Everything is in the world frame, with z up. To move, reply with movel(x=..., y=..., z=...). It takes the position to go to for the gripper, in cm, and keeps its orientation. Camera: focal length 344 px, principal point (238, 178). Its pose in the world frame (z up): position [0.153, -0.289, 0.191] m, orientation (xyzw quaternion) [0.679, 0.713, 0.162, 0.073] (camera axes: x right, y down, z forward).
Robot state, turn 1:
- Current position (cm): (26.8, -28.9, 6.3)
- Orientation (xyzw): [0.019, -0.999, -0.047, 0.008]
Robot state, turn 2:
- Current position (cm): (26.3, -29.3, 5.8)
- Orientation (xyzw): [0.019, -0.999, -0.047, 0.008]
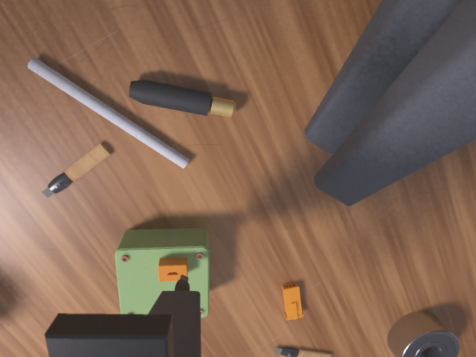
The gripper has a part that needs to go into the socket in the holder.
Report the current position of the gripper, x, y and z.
(26.3, -29.3, 5.8)

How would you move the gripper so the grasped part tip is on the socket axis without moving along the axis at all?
movel(x=26.3, y=-30.0, z=5.8)
